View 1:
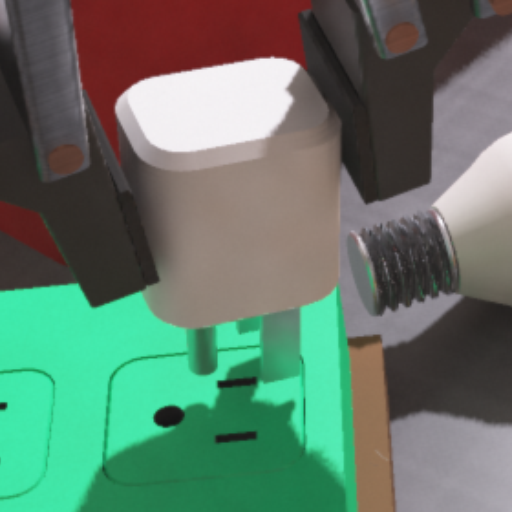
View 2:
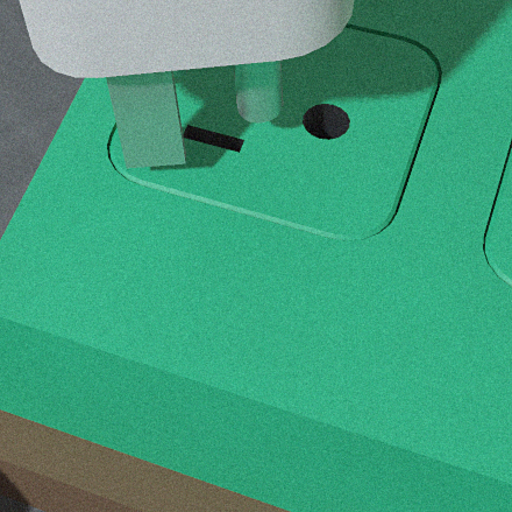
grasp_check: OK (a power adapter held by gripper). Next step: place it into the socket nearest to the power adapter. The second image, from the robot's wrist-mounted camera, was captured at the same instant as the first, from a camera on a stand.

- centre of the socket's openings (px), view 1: (204, 412)
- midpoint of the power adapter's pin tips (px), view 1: (238, 360)
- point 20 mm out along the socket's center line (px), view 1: (181, 317)
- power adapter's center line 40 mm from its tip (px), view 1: (229, 148)
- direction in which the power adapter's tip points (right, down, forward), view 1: [-0.05, 0.64, 0.77]
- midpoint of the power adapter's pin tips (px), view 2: (205, 114)
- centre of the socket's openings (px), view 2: (275, 108)
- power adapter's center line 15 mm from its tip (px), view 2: (191, 8)
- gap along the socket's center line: 4.3 mm
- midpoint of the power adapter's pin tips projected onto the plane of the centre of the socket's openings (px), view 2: (203, 139)
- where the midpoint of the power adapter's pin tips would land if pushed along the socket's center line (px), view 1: (242, 380)

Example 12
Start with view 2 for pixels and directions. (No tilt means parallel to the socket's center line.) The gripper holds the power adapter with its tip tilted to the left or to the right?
The tip is tilted to the right.

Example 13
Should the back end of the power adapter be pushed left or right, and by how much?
Right, 8°

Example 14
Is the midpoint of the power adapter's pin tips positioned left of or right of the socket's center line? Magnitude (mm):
left, 7.5 mm

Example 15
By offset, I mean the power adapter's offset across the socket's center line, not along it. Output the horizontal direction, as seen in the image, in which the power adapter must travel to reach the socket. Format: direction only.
right

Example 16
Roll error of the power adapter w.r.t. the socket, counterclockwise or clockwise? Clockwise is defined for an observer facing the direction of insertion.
counterclockwise

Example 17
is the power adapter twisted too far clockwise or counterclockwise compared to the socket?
counterclockwise

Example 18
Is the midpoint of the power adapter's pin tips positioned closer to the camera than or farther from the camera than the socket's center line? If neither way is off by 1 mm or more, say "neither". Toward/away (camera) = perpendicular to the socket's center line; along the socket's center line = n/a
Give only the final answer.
closer

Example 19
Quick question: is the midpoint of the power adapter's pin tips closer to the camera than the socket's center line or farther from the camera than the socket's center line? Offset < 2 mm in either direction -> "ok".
closer

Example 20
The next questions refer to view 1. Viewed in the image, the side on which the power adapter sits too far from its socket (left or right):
Right

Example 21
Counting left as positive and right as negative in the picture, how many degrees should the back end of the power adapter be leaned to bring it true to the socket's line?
8°

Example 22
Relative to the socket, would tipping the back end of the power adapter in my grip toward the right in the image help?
No
